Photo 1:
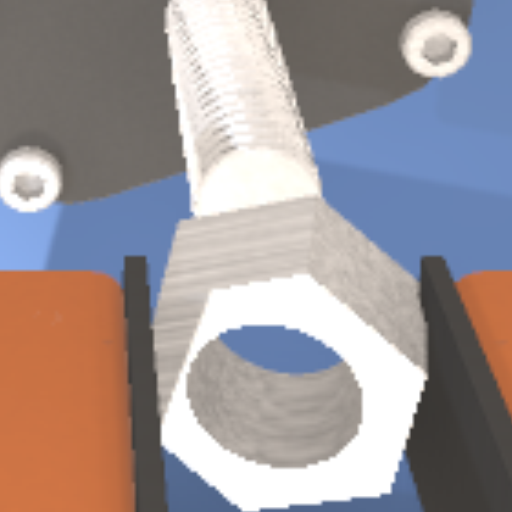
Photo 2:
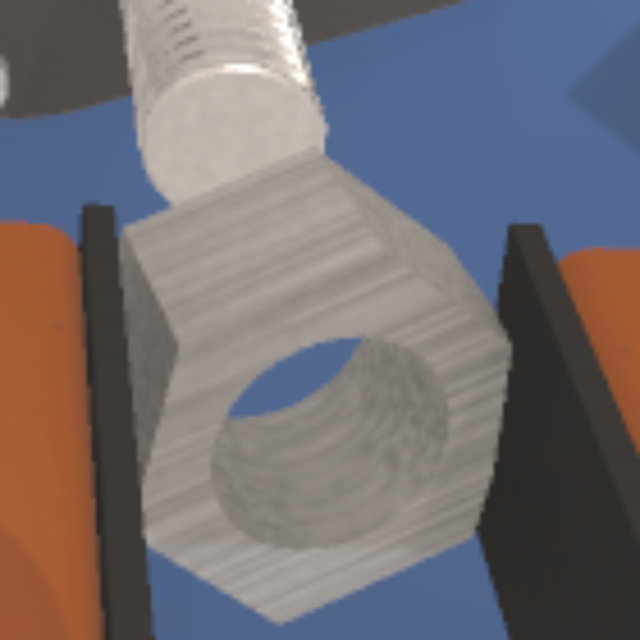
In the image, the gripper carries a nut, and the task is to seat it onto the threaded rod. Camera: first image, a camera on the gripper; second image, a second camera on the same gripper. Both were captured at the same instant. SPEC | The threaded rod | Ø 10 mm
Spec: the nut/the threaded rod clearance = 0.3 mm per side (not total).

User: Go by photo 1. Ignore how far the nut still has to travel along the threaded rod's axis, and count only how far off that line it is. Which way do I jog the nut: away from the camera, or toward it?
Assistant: away
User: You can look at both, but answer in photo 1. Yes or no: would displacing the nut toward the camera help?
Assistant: No
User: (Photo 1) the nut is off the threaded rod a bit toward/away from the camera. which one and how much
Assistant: toward, 1 mm
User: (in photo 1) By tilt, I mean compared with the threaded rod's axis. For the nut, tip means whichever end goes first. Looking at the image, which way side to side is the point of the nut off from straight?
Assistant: Right
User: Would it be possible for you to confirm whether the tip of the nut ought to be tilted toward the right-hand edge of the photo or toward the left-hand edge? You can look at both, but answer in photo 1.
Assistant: It ought to be tilted toward the left-hand edge.
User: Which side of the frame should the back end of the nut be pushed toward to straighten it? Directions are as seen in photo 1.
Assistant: Right
